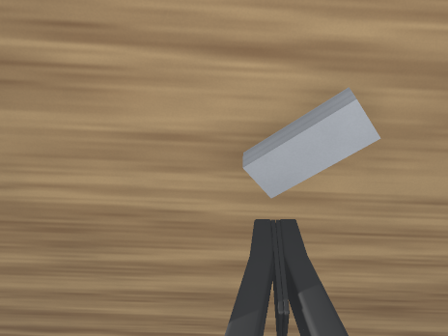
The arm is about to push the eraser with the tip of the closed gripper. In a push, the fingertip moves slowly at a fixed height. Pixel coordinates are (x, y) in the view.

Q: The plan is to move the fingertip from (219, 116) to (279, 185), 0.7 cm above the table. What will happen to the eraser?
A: It slides, and turns counterclockwise by about 50° (seen from above).
